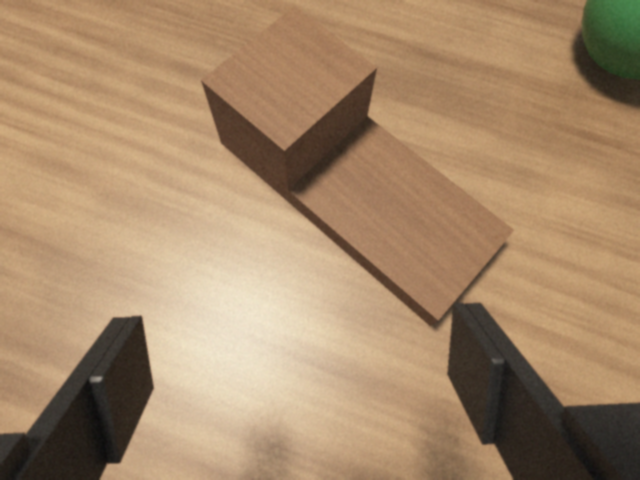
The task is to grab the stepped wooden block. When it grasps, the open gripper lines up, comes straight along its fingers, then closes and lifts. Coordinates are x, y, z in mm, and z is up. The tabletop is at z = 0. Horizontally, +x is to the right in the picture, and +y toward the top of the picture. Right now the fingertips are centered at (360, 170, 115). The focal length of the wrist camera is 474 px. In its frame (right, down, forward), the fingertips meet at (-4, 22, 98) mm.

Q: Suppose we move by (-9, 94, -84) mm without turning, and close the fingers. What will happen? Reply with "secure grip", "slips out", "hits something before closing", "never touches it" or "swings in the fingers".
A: slips out
